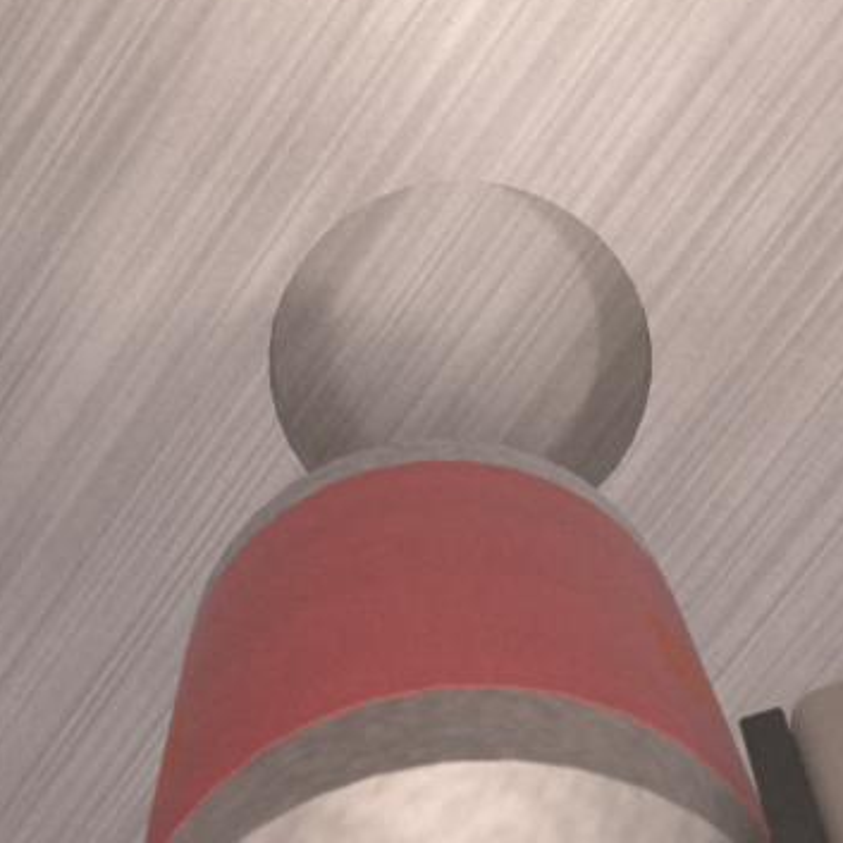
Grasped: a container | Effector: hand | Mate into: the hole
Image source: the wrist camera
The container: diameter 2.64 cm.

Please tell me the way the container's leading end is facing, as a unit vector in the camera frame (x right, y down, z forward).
[-0.08, -0.24, 0.97]
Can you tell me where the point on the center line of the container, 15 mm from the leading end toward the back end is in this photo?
[449, 803]
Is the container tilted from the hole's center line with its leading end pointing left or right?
Left
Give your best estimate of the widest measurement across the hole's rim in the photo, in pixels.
383 px
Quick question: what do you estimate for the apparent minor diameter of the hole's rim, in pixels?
362 px
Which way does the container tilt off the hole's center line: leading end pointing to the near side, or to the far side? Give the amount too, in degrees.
Far side, 1°
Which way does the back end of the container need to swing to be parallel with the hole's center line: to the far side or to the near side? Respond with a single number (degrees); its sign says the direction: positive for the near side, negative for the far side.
-1
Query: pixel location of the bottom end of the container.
[435, 654]
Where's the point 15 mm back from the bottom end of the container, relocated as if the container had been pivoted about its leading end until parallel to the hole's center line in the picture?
[431, 810]
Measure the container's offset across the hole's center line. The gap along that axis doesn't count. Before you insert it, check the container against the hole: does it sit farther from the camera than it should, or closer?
Closer
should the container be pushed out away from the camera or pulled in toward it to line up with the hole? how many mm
pushed out away from the camera, 4.8 mm
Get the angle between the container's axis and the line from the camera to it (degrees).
27°
